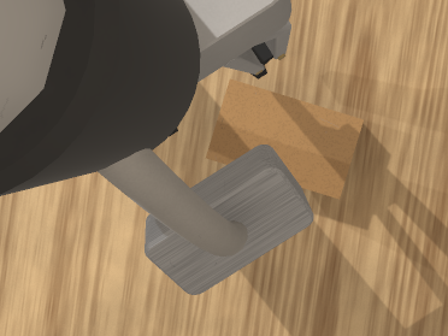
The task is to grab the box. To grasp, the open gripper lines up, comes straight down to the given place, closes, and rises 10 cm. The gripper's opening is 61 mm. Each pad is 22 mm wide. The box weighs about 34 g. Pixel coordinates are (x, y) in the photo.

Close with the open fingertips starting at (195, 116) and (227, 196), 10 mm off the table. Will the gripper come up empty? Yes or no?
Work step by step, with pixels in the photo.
Way in: clear.
The fingers overlap it by 15 mm from their tips.
They meet a corner or a slope.
That's too steep for friction to hold.
Answer: Yes
